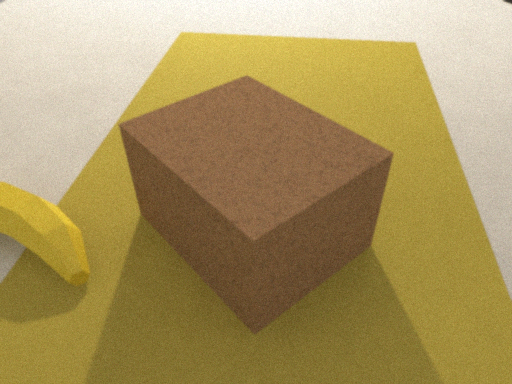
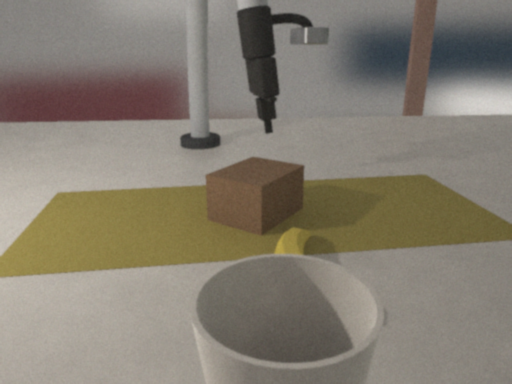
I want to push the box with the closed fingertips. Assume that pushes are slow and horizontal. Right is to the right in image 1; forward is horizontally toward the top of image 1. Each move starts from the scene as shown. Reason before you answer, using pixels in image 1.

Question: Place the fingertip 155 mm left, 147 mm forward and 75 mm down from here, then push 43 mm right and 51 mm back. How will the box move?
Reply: Center of mass: [250, 187]
Path: [205, 130] to [266, 173]
Looking along the push, its line passes 34 mm left of the center of mass.
Pushing on the left turns it clockwise.
Answer: It slides, and turns clockwise by about 25° (seen from above).

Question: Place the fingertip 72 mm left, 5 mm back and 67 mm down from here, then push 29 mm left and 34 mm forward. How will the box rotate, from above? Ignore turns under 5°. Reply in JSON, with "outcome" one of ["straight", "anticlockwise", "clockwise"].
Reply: Center of mass: [250, 187]
Path: [360, 299] to [290, 242]
Looking along the push, its line passes 1 mm left of the center of mass.
That leaves almost no lever to turn it.
Answer: {"outcome": "straight"}
